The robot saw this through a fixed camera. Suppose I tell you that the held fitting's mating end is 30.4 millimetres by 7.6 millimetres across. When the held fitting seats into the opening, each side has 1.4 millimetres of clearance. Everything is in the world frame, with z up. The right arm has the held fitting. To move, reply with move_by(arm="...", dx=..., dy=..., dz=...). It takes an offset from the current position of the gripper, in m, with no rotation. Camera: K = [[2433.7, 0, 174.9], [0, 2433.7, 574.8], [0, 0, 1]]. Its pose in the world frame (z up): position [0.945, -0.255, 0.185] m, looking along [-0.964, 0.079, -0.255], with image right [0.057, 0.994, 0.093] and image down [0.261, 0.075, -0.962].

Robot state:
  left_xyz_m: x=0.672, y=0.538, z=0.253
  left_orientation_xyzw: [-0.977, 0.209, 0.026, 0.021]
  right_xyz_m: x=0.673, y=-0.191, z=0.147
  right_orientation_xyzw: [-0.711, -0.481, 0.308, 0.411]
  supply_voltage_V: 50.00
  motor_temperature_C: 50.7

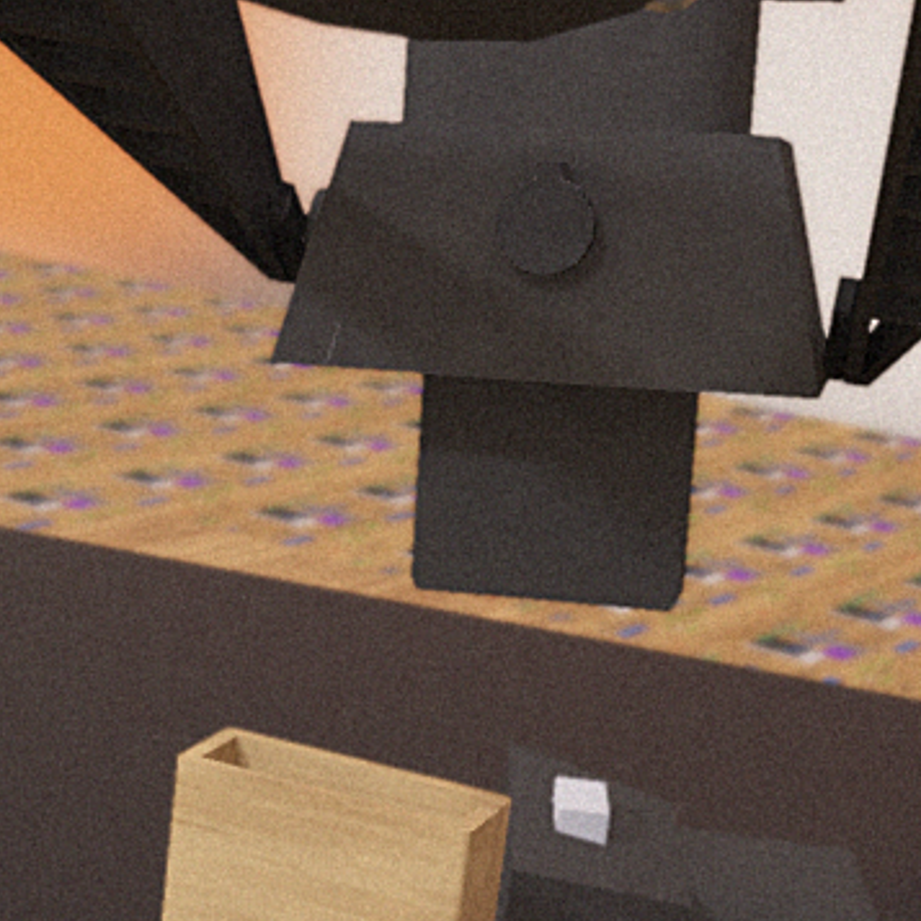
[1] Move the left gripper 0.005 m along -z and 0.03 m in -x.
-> move_by(arm="left", dx=-0.030, dy=0.000, dz=-0.005)

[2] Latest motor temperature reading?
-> 50.7 C

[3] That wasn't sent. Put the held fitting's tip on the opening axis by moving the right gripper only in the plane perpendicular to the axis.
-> move_by(arm="right", dx=-0.006, dy=-0.020, dz=0.000)
